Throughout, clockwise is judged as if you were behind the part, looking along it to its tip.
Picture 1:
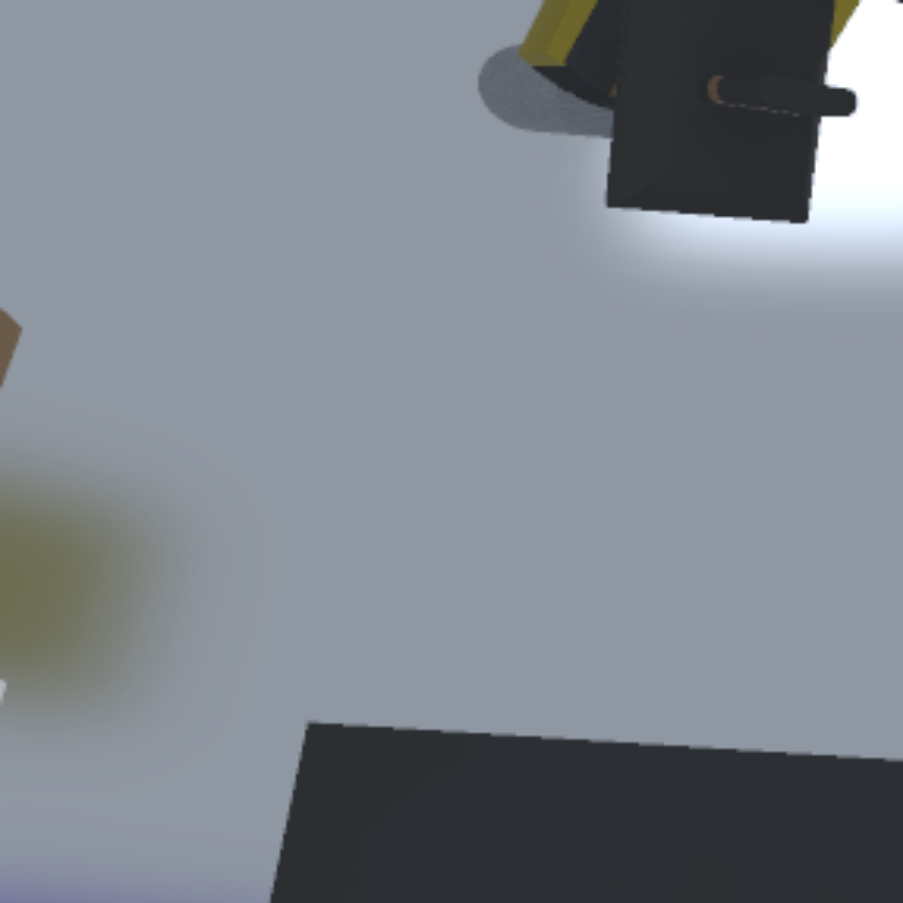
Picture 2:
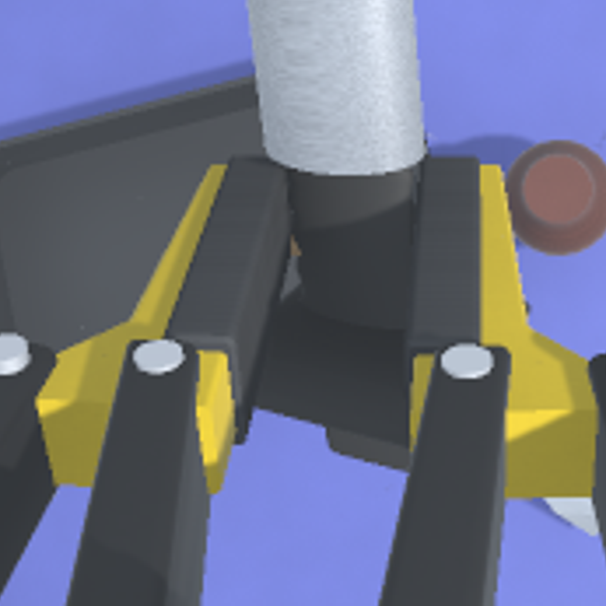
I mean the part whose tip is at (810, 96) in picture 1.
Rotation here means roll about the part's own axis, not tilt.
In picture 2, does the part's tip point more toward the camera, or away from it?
Away
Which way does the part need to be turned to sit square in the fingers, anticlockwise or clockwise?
Anticlockwise
